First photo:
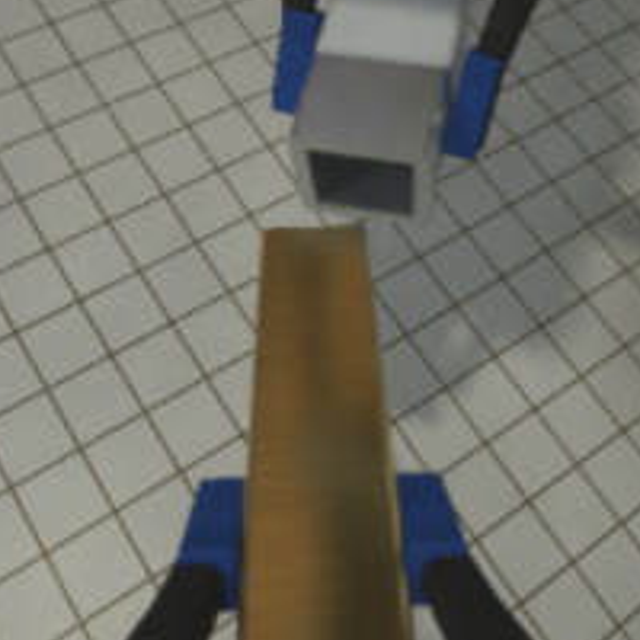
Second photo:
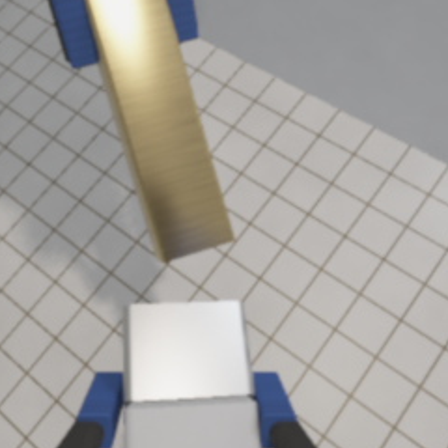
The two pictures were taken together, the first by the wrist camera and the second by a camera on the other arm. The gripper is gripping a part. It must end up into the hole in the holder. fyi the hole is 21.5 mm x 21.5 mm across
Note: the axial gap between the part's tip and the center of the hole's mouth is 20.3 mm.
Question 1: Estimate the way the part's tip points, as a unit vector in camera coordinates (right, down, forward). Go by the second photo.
[0.28, 0.96, 0.08]
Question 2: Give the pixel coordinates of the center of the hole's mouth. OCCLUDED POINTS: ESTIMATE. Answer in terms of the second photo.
(179, 322)
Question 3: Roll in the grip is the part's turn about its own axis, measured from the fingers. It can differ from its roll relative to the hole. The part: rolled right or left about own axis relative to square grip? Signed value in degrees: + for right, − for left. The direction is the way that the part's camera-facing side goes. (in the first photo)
0
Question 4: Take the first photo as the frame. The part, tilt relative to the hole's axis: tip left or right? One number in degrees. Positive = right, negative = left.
-10
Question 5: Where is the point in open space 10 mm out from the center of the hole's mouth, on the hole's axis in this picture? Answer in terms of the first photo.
(351, 228)
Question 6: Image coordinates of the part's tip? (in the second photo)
(193, 250)
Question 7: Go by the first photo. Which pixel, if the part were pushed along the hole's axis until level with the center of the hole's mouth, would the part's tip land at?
(337, 181)
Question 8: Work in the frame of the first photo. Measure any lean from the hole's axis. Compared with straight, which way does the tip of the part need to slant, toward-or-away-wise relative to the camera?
Toward the camera
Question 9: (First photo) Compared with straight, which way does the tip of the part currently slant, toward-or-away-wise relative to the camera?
Away from the camera
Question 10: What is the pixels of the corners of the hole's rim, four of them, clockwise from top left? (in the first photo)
(305, 148), (414, 164), (414, 219), (316, 204)
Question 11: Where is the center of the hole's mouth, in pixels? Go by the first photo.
(362, 185)
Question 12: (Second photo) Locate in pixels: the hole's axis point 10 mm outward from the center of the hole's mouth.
(177, 285)
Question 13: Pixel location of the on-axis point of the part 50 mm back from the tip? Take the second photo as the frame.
(140, 70)
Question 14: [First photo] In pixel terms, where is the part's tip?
(314, 269)
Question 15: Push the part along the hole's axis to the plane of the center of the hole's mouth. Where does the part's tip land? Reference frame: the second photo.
(199, 321)
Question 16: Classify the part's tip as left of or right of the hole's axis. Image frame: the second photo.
right
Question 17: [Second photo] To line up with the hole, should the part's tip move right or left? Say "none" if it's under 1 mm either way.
left
